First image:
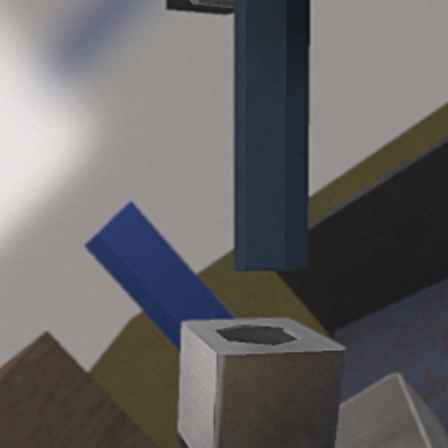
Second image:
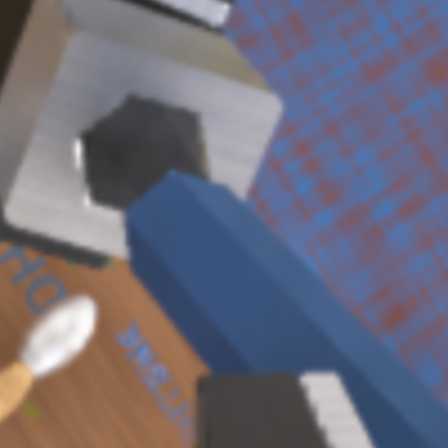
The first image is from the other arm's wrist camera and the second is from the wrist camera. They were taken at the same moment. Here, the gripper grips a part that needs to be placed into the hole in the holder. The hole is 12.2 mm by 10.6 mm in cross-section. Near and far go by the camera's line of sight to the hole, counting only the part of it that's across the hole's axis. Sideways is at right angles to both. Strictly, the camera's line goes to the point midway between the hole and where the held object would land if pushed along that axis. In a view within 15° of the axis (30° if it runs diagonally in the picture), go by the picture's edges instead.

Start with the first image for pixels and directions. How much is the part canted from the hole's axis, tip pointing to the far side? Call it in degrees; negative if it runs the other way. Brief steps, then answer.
If it were straight, the part would be seen about 82° from end-on
It's seen about 93° from end-on
Its tail end leans 93 - 82 = 11° to the far side, so its tip points to the near side
=> -11

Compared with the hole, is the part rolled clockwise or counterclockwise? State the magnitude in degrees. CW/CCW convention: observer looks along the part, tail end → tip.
1° clockwise

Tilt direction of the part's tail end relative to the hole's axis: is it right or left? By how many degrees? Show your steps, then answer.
Tip at [269, 269]
30 mm back along its center line: [270, 58]
If it were straight, that would be at [286, 45]
The difference has a component of 15.3 px left
At about 7.44 px/mm, that's 15.3 / 7.44 = 2.1 mm
Its tail end leans asin(2.1 / 30) = 4° that way, so its tip points right
=> 4° left

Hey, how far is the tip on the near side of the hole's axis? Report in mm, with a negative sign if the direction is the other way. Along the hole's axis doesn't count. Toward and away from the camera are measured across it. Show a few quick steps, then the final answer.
The first image: tip at [269, 269], hole at [257, 334]
The second image: tip at [177, 227], hole at [143, 160]
Let g be the gap along the axis, d the offset away from the first image's camera, and s the offset to the right in the first image
s ≈ 1.1 mm
In the first image it looks 9.7 mm out along the axis: 0.97 g + 0.24 d = 9.7
In the second image it looks 6.3 mm out along the axis: 0.38 g + 0.88 d + 0.29 s = 6.3
Solving: g = 9.3 mm, d = 2.8 mm
=> -2.8
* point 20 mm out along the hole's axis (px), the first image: [267, 195]
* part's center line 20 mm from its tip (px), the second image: [280, 343]
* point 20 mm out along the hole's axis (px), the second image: [191, 247]
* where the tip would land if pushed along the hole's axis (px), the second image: [156, 188]
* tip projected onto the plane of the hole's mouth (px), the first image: [265, 330]

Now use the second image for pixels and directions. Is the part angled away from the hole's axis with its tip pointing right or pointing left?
left

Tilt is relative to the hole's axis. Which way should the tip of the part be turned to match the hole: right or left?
Right
